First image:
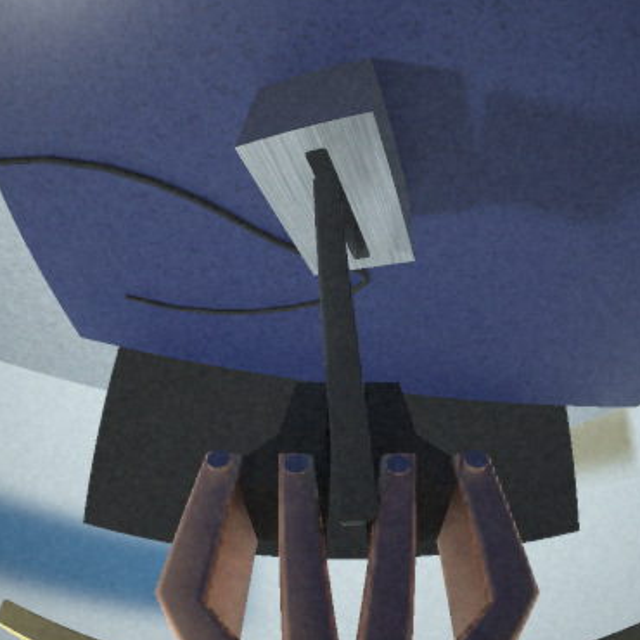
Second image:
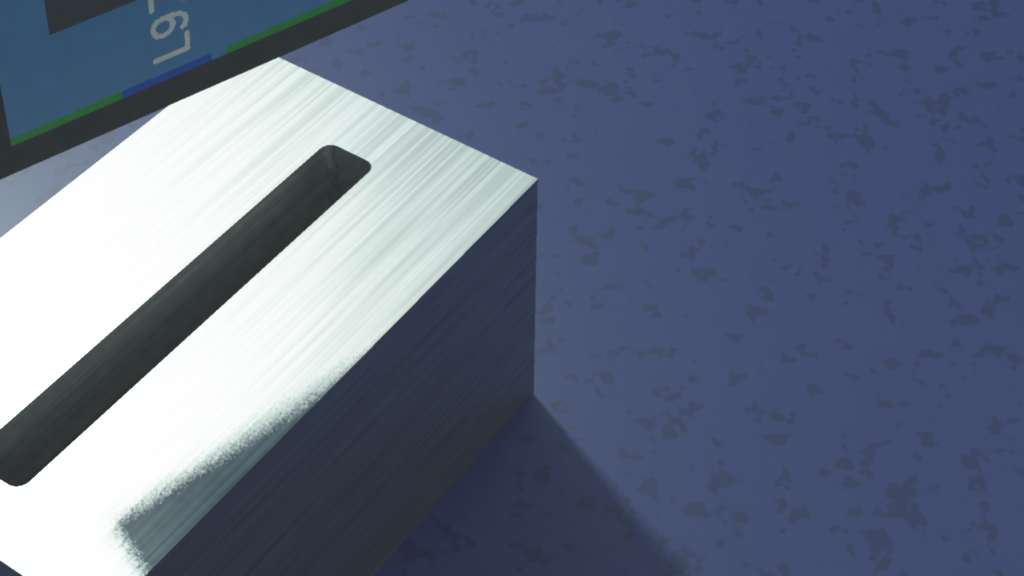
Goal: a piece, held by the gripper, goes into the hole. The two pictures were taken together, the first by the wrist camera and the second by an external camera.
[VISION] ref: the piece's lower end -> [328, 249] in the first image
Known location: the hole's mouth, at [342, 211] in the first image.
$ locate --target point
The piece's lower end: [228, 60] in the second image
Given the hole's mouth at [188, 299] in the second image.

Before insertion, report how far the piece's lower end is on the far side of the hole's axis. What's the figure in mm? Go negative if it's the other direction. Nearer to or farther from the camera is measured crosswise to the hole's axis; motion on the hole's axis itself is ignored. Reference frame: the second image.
7.8
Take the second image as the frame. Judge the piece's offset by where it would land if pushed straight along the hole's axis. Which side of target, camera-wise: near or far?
Far.
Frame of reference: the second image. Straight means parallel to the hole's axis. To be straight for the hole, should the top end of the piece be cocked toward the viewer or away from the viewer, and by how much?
Away from the viewer, 6°
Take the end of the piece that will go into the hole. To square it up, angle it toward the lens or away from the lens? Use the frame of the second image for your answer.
Toward the lens
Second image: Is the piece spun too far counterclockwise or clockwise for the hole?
Clockwise
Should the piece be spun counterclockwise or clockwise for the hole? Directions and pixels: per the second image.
Counterclockwise
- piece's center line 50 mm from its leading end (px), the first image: [342, 396]
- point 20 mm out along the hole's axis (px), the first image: [339, 251]
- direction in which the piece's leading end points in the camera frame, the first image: [-0.10, -0.83, 0.55]
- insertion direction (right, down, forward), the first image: [0.03, -0.85, 0.53]
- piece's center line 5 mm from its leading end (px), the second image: [227, 27]
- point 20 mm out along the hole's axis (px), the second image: [163, 177]
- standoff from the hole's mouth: 28.7 mm
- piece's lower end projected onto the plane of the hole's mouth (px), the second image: [256, 241]
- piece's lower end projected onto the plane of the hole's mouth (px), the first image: [333, 189]
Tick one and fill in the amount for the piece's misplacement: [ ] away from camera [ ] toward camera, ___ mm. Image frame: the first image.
Toward camera, 11.5 mm
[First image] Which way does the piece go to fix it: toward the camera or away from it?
Away from the camera, 11.5 mm.
